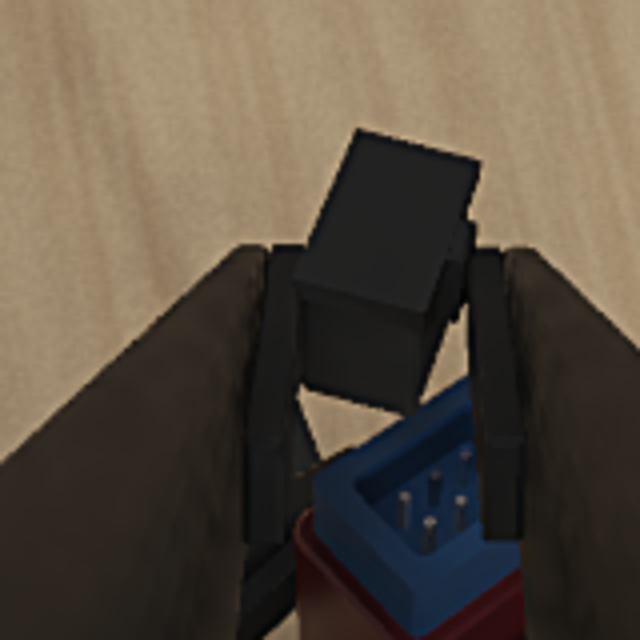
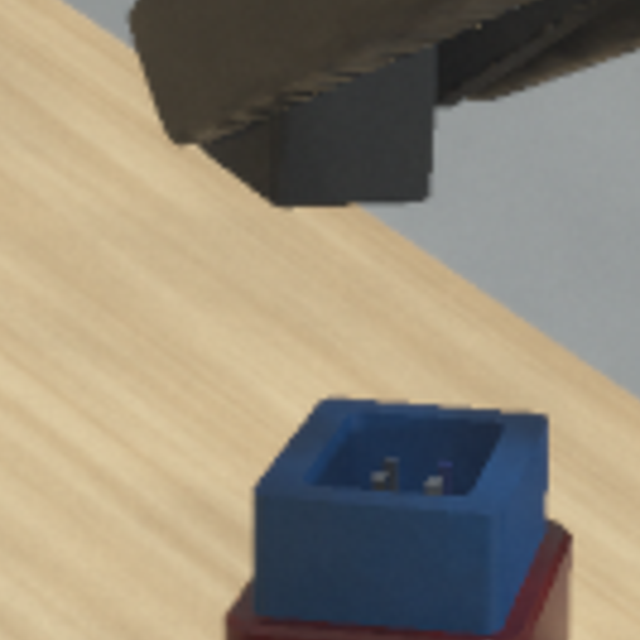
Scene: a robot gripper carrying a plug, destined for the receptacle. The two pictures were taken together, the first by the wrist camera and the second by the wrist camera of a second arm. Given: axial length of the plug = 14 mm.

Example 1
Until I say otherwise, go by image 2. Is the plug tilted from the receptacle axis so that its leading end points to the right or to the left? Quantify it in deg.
Left, 2°

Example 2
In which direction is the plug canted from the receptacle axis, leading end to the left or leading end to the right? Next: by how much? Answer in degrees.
Left, 2°

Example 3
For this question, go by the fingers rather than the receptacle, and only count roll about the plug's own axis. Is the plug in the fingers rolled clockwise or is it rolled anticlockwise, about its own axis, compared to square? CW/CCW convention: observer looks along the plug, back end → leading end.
Clockwise

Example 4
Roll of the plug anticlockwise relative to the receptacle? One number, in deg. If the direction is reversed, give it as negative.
34

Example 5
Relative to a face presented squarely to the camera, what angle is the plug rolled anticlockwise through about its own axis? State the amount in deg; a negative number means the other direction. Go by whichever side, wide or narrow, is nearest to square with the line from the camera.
21

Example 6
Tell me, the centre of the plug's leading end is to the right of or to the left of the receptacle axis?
Left

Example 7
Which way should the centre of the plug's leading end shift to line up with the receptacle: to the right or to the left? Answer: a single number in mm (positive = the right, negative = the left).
5.0

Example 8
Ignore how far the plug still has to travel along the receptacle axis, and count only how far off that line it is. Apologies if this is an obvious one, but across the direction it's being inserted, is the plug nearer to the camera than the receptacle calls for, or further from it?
nearer
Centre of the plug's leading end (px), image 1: (382, 338)
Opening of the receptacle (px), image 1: (448, 476)
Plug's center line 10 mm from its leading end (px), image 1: (387, 254)
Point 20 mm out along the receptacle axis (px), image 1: (457, 318)
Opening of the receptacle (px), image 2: (407, 452)
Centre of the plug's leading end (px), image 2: (312, 175)
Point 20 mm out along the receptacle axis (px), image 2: (411, 84)
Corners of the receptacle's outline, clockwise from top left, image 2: (351, 410), (508, 423), (468, 498), (298, 484)
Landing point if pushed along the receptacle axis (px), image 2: (312, 465)
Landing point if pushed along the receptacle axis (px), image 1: (379, 461)
